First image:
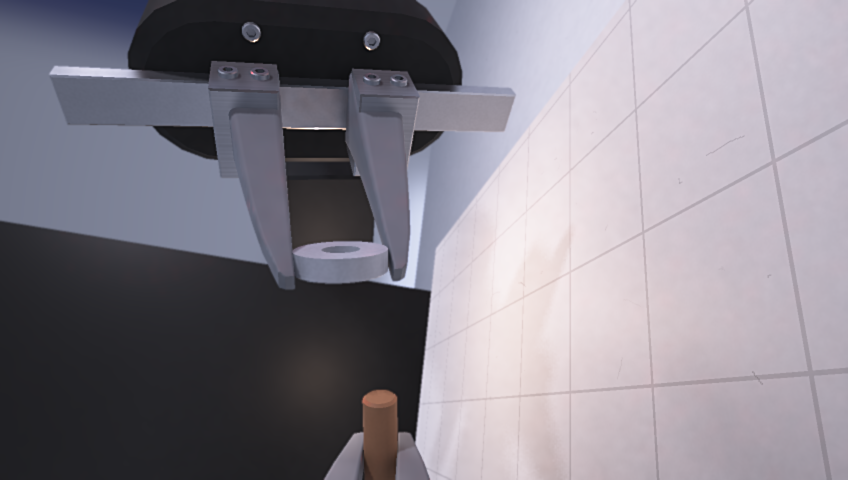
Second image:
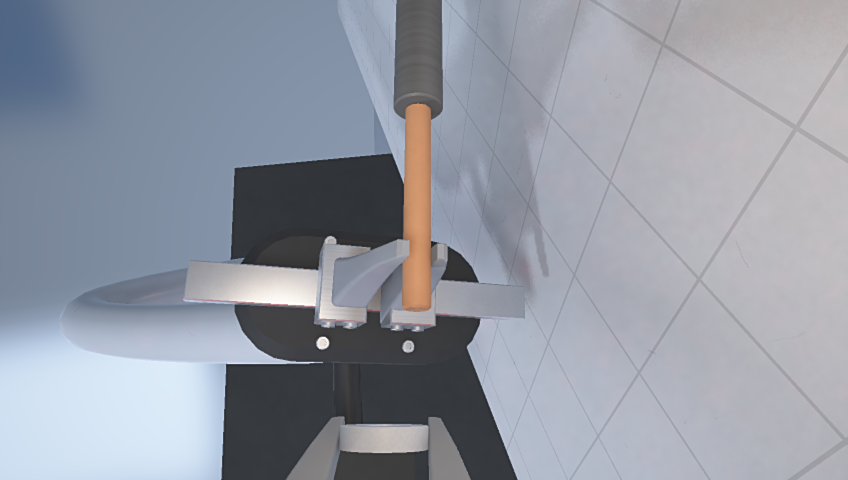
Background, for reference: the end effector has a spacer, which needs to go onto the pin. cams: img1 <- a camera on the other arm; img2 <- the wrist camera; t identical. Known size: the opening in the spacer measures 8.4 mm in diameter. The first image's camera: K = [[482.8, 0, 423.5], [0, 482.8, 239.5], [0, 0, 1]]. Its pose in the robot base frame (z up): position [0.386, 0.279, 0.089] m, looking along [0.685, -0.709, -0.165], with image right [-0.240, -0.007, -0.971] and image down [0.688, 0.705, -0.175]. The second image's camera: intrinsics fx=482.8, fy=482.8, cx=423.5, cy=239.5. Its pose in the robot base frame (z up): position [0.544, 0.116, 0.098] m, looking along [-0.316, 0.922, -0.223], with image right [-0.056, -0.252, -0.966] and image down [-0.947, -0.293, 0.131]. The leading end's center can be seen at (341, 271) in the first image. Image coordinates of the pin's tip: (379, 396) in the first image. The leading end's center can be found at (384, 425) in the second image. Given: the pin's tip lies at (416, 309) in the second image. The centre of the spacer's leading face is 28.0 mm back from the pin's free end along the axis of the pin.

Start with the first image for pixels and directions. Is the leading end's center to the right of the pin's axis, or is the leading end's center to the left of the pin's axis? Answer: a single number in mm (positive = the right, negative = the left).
-7.8
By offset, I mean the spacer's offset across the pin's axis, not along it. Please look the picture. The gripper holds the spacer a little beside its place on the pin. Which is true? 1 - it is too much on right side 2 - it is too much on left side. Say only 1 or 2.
2
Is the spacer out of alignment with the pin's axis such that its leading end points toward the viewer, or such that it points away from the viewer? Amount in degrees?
0°
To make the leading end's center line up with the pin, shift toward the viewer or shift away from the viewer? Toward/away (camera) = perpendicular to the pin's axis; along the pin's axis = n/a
toward
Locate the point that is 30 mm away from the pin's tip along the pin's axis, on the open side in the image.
(377, 265)
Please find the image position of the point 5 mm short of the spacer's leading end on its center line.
(340, 249)
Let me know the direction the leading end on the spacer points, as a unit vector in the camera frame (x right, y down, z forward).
[0.00, 0.99, 0.17]
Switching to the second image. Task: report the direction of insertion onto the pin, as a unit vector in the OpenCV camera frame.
[0.00, -0.95, 0.32]
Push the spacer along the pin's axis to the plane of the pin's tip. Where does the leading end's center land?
(388, 305)
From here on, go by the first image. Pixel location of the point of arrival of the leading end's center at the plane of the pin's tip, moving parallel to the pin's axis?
(344, 391)
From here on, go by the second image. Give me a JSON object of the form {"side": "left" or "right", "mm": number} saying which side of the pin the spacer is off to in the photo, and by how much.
{"side": "left", "mm": 7.3}
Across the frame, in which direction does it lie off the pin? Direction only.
left
